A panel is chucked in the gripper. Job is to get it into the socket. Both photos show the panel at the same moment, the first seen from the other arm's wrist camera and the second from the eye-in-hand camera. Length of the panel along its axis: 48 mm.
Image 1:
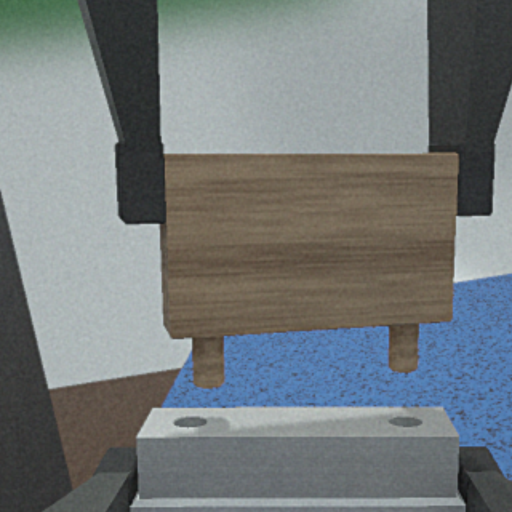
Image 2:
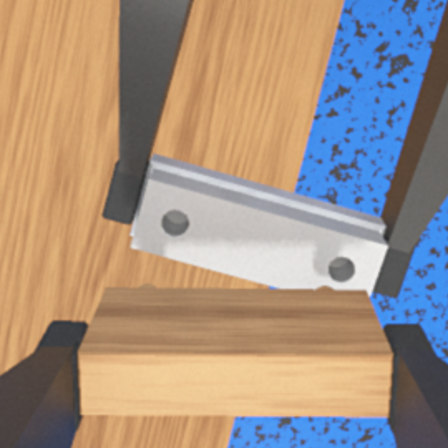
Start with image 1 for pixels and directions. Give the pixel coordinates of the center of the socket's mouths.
(298, 421)
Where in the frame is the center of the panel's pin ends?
(309, 377)
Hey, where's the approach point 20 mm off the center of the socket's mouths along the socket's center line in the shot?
(297, 325)
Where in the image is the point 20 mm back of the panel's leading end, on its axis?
(309, 286)
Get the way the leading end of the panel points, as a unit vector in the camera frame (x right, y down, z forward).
[0.00, 0.98, 0.21]
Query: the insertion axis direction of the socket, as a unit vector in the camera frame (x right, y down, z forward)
[0.00, 0.98, 0.21]
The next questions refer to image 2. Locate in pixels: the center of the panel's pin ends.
(236, 296)
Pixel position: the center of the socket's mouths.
(259, 246)
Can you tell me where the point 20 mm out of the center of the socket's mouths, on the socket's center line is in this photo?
(261, 273)
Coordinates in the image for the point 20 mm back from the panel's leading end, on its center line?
(236, 328)
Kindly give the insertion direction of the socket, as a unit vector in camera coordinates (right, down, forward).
[-0.01, -0.26, 0.97]
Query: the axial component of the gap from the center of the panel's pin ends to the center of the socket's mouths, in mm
5.9
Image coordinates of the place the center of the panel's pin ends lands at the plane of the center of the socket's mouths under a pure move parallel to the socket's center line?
(236, 287)
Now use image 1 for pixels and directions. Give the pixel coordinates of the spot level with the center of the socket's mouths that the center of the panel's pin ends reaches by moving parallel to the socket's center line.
(309, 403)
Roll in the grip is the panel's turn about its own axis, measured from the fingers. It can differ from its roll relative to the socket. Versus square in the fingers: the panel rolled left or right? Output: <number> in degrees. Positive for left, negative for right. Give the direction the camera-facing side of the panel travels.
0
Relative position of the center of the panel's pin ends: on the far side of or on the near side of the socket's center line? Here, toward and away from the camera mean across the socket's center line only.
Far side
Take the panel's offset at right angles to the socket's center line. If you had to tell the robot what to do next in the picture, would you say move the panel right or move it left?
I'd say move it left.
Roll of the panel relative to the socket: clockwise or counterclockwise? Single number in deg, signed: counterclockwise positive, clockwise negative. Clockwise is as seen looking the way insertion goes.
16
